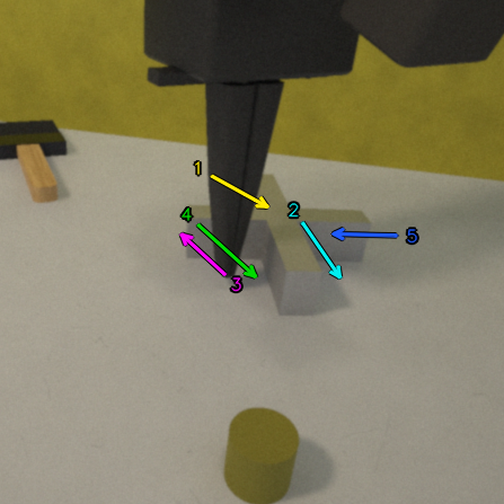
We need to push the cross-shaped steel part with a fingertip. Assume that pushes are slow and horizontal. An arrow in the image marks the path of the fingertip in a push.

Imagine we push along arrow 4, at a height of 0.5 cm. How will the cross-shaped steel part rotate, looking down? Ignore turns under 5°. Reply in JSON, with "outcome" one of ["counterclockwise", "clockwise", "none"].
{"outcome": "counterclockwise"}
